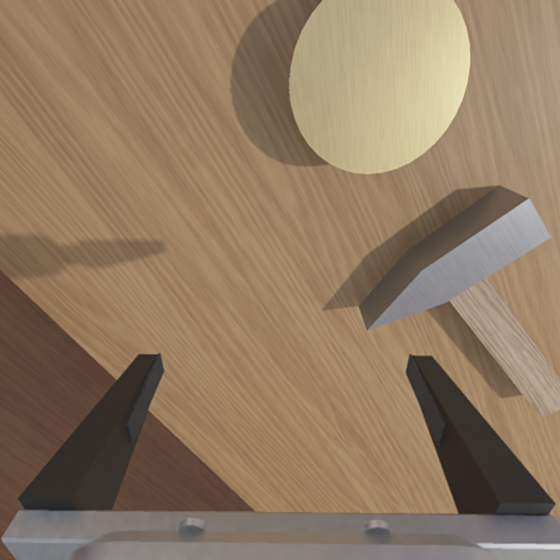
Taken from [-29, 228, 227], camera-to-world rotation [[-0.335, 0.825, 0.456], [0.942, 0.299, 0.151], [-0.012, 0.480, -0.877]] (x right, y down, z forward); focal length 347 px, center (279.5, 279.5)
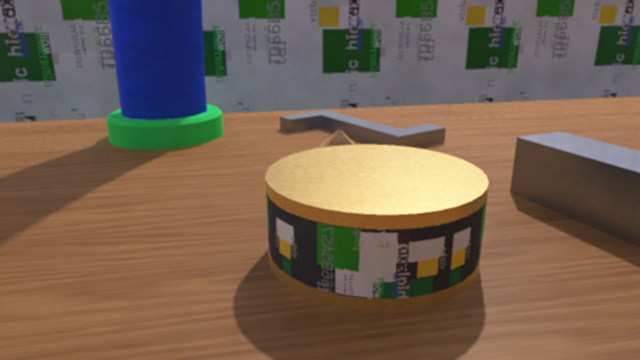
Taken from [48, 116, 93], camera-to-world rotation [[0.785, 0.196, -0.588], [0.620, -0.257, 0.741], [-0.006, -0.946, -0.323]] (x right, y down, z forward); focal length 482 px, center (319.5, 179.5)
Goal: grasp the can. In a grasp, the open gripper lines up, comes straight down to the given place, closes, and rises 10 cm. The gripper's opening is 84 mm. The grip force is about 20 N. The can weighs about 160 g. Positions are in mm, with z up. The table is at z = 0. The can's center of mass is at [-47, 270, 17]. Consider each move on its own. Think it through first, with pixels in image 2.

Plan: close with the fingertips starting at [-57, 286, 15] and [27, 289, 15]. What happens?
Open fingertips: [371, 202] and [583, 253]
Their height above the table: 15 mm
Way in: a finger hits the can at [376, 157].
Answer: A finger hits the can on the way in.

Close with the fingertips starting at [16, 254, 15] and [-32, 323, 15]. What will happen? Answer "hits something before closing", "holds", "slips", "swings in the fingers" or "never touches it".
Open fingertips: [519, 285] and [459, 190]
Their height above the table: 15 mm
Way in: clear.
The fingers overlap it by 20 mm from their tips.
They meet a corner or a slope.
That's too steep for friction to hold.
Answer: slips
